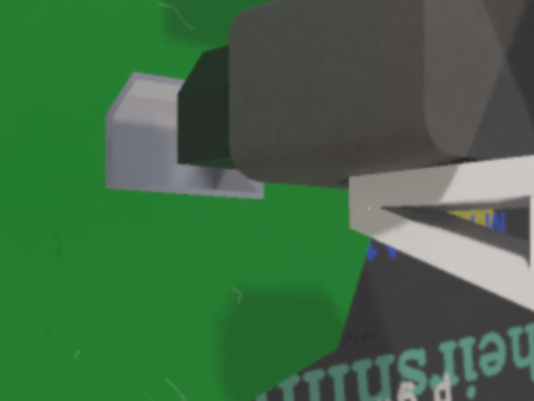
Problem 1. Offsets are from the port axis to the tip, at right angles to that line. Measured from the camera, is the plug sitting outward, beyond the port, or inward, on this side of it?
Inward

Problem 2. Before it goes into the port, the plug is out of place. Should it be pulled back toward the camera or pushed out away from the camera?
Pushed out

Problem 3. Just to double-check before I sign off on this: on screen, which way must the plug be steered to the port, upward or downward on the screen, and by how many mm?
Downward, 1 mm

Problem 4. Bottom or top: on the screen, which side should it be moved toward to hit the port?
bottom

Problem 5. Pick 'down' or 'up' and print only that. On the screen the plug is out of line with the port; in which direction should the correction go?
down
